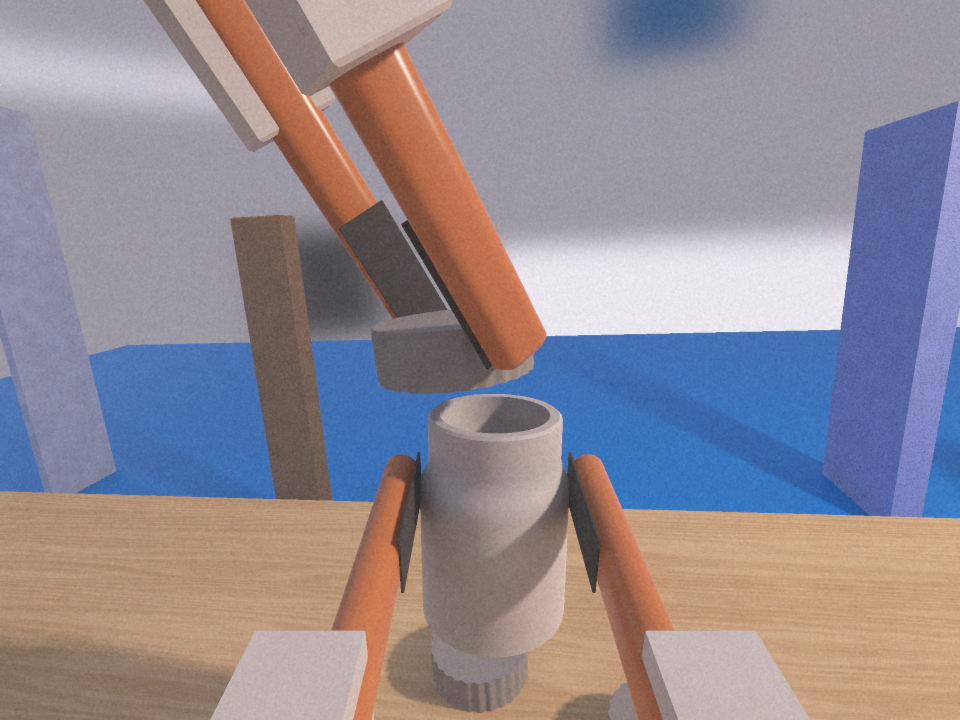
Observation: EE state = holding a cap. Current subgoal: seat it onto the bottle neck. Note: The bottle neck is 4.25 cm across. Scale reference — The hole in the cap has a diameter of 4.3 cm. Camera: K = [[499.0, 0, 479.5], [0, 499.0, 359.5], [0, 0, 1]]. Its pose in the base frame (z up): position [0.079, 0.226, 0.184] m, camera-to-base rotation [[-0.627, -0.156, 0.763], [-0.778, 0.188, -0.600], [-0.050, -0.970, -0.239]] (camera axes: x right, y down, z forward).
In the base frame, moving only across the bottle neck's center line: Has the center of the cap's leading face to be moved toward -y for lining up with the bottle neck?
Yes
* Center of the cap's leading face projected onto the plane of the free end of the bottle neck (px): (456, 415)
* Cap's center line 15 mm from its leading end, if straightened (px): (456, 322)

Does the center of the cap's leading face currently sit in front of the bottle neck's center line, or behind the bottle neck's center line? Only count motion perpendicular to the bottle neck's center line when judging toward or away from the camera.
In front

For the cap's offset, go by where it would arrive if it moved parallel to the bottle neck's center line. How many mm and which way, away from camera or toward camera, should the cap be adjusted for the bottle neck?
2.0 mm away from the camera.
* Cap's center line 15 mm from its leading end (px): (451, 322)
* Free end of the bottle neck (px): (494, 412)
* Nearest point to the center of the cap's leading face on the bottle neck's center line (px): (495, 369)
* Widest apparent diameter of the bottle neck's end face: 129 px
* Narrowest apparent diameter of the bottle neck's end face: 43 px
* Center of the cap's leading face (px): (456, 370)

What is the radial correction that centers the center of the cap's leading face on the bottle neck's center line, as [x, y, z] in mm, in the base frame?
[-5.8, -10.6, -0.6]

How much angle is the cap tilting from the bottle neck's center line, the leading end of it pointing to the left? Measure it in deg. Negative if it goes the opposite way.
-6

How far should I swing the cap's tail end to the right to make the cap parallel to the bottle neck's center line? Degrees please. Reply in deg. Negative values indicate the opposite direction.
6

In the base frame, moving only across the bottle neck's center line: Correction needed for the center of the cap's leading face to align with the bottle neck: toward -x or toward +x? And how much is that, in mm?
-x, 5.8 mm

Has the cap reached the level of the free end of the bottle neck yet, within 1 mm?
No
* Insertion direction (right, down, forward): [0.00, 0.97, 0.23]

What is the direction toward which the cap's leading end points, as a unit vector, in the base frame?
[-0.05, -0.02, -1.00]
